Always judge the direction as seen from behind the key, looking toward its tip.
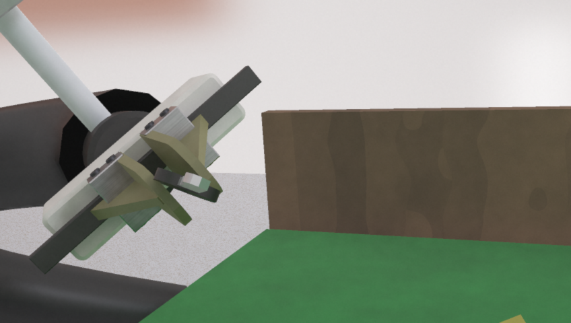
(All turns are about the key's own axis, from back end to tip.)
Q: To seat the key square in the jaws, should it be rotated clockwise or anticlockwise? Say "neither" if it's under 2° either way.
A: anticlockwise
